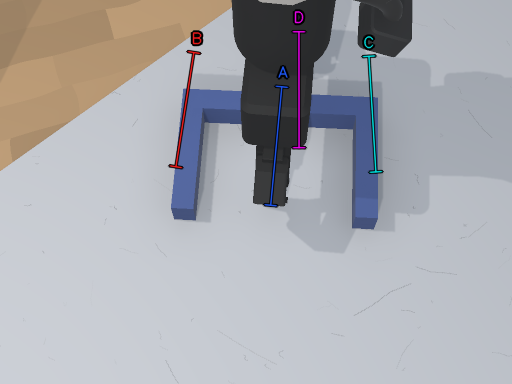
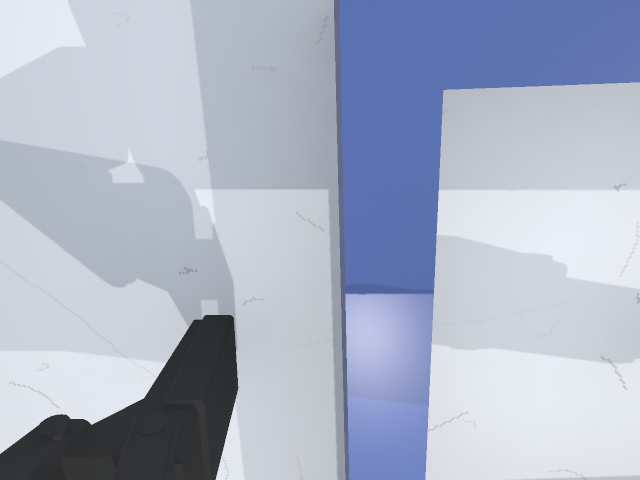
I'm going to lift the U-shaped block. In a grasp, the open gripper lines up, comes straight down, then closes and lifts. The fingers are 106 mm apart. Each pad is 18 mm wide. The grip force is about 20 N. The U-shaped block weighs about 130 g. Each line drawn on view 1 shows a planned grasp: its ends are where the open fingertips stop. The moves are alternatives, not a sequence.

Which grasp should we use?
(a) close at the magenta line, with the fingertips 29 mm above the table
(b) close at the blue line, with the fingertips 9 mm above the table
(b)
